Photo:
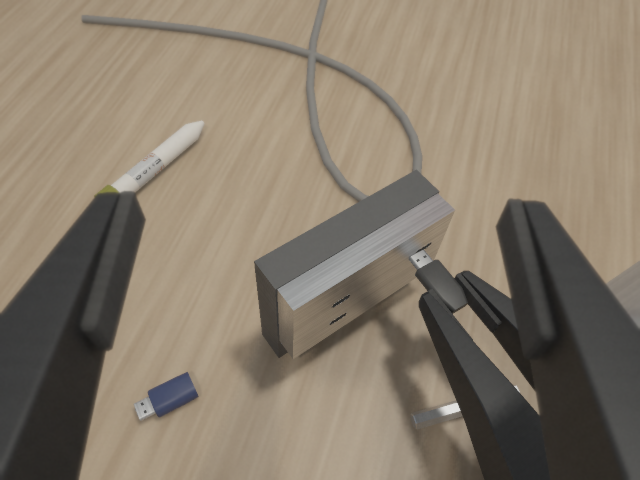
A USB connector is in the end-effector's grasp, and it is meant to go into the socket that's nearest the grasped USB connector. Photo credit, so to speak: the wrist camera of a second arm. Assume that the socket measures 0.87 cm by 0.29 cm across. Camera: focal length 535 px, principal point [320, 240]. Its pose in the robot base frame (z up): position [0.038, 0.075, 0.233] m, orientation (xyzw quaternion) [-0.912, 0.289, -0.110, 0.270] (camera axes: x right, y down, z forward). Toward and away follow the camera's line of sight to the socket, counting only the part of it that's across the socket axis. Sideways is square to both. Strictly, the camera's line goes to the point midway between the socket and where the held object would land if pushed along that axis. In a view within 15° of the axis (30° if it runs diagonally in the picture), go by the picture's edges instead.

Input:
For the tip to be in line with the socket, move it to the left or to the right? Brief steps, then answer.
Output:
Tip at [416, 254], socket at [423, 248]
Gap along the axis ≈ 0.5 mm
Pushed straight in, it lands at [415, 253]
Its miss has a component of 9.6 px to the left
Scale that way ≈ 2.41 px/mm
Offset = 9.6 / 2.41 = 4.0 mm
So: Right

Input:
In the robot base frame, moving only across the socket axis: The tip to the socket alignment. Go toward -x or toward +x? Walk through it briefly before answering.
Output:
Move to the right ≈ 4.0 mm, along [0.86, 0.00, 0.51]
Move further from the camera ≈ 2.6 mm, along [0.51, 0.00, -0.86]
x: 4.0 × 0.86 + 2.6 × 0.51 = 4.8 mm
So: +x

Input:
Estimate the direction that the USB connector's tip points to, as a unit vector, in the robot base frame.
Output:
[0.08, 1.00, 0.01]

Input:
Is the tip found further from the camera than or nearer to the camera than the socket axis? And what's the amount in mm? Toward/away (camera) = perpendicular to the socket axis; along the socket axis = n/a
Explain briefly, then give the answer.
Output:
Tip at [416, 254], socket at [423, 248]
Gap along the axis ≈ 0.5 mm
Pushed straight in, it lands at [415, 253]
Its miss has a component of 1.9 px nearer to the camera
Scale that way ≈ 0.73 px/mm
Offset = 1.9 / 0.73 = 2.6 mm
So: Nearer, 2.6 mm

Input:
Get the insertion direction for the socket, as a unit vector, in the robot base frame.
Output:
[0.00, 1.00, 0.00]

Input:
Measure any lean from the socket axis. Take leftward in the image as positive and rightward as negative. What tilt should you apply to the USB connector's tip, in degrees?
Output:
4°

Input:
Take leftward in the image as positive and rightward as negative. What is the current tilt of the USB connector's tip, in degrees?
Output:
-4°
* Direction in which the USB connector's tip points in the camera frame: [-0.52, -0.73, 0.45]
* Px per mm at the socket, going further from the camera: 0.7
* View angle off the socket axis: 73°
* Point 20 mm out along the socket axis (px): [456, 282]
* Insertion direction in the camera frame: [-0.59, -0.69, 0.43]
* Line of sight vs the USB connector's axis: 71°
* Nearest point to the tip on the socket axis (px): [424, 249]
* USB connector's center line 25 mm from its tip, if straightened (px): [458, 298]
